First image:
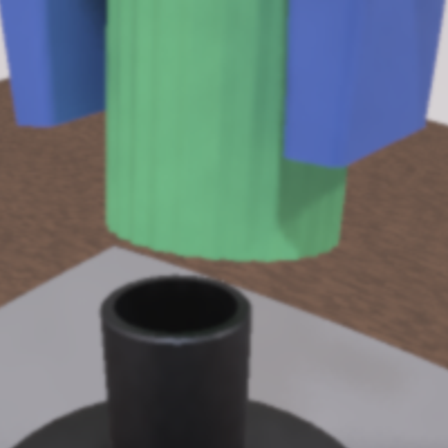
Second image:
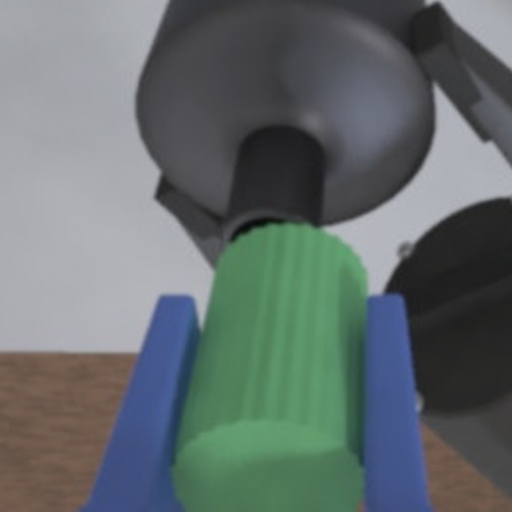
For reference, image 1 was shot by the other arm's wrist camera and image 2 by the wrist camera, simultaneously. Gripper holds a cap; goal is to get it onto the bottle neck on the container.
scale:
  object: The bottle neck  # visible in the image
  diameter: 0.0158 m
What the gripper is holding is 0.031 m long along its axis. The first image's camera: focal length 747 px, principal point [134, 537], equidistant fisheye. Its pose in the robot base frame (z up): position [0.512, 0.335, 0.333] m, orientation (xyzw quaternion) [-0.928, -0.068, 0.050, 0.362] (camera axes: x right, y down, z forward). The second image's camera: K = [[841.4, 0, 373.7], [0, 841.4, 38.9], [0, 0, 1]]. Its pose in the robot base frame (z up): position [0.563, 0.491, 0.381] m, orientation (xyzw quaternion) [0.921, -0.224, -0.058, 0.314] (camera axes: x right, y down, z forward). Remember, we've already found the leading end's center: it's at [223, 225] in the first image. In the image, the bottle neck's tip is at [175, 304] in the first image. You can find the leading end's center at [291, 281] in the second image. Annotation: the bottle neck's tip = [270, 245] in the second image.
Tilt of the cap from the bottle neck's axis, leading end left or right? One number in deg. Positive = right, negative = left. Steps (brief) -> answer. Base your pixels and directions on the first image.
Leading end at [223, 225]
20 mm back along its center line: [234, 22]
If it were straight, that would be at [222, 22]
The difference has a component of 12.1 px right
At about 11.41 px/mm, that's 12.1 / 11.41 = 1.1 mm
Its tail end leans asin(1.1 / 20) = 3° that way, so its leading end points left
So: -3

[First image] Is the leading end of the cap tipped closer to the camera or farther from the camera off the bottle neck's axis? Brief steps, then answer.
If it were straight, the cap would be seen about 70° from end-on
It's seen about 75° from end-on
Its tail end leans 75 - 70 = 5° farther from the camera, so its leading end points closer to the camera
So: Closer
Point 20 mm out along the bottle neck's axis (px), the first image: [171, 114]
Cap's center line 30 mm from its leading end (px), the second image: [269, 473]
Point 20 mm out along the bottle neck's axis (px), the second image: [255, 357]
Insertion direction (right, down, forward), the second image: [0.00, -0.57, 0.82]
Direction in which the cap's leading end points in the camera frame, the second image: [0.00, -0.49, 0.87]
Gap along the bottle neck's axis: 8.9 mm
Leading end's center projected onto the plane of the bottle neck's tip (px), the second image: [296, 235]
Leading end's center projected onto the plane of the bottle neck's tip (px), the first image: [221, 305]

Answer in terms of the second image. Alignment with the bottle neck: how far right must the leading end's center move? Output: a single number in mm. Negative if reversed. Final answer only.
-3.8

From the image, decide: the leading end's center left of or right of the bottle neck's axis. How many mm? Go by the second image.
Right, 3.8 mm
